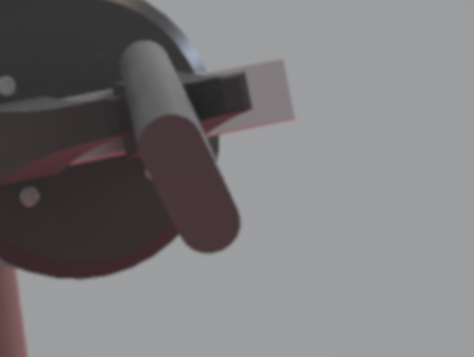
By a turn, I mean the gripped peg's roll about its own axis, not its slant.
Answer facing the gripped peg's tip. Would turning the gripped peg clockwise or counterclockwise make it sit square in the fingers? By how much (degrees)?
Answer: 18° clockwise
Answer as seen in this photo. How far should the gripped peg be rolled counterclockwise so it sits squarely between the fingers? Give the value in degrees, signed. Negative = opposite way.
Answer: -18
